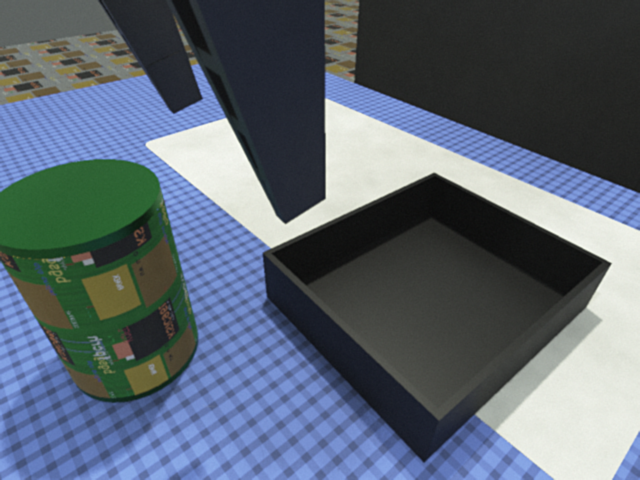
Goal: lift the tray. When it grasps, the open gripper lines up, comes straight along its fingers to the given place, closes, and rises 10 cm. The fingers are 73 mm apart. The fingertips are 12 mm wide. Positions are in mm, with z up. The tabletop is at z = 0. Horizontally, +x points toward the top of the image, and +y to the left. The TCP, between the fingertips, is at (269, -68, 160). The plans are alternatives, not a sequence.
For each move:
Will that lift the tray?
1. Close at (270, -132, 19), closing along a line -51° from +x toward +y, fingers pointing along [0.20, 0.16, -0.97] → Yes.
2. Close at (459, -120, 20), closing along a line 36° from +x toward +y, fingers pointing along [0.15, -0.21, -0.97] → No.
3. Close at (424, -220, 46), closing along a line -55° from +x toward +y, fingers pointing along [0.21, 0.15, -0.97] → No.
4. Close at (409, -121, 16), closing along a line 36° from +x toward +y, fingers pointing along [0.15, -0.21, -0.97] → Yes.
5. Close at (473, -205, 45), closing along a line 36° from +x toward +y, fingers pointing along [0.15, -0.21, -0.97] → No.
